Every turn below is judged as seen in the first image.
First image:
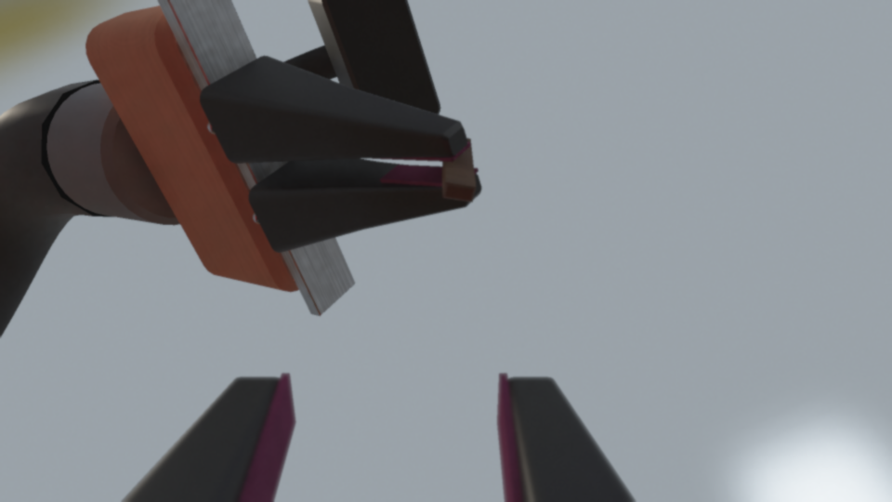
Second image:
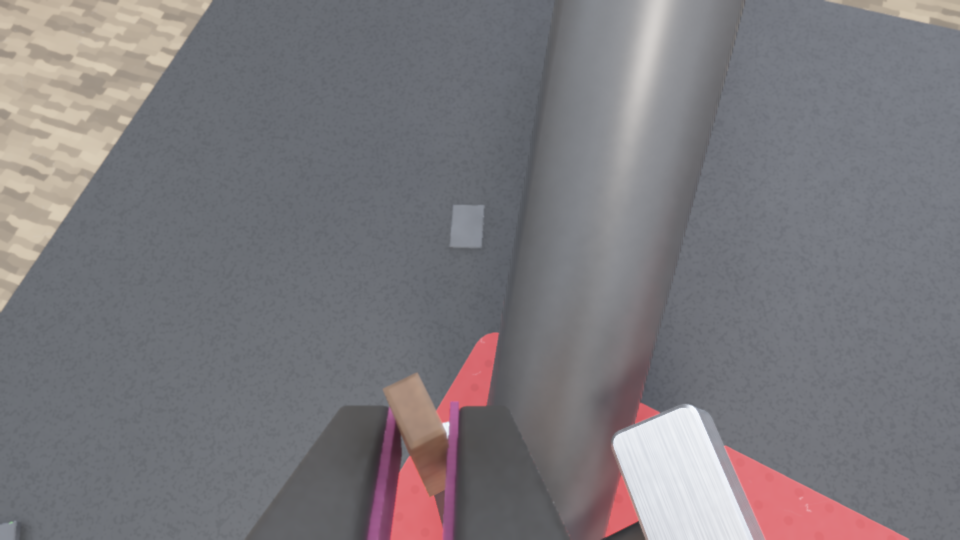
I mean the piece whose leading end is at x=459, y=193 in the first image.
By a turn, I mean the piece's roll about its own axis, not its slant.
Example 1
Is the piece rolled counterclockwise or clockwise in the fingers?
clockwise
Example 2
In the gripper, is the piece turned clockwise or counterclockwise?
clockwise
